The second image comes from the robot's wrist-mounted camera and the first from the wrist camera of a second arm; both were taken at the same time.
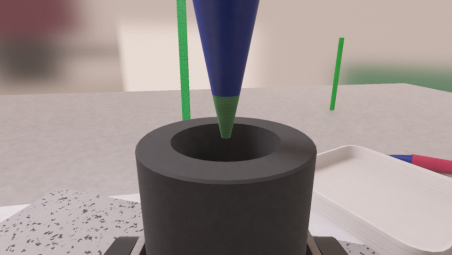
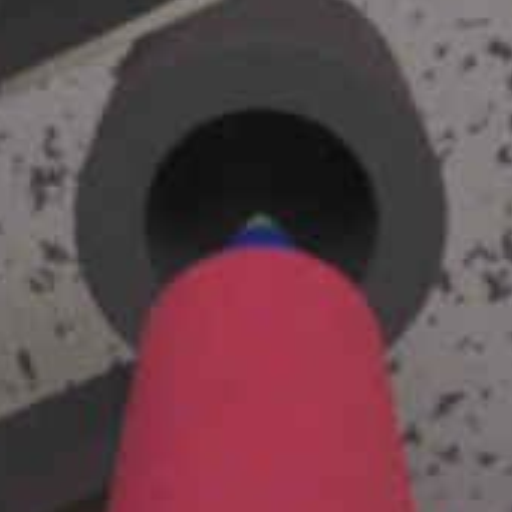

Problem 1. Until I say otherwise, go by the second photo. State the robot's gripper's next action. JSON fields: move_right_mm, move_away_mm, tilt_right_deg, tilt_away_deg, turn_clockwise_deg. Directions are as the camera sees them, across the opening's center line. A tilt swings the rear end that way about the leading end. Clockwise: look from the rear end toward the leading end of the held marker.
{"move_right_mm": 0.0, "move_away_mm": 0.0, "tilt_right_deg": 0, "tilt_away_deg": 0, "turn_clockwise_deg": 0}
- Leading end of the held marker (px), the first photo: [226, 137]
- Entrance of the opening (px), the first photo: [225, 138]
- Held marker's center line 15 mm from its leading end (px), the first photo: [226, 58]
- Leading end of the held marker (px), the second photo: [260, 224]
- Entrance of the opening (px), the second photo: [260, 223]
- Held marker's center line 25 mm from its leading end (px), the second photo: [261, 320]
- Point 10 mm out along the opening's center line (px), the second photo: [260, 257]
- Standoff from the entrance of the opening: 0.3 mm
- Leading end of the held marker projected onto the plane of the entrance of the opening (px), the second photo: [260, 223]
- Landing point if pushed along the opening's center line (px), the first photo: [226, 138]
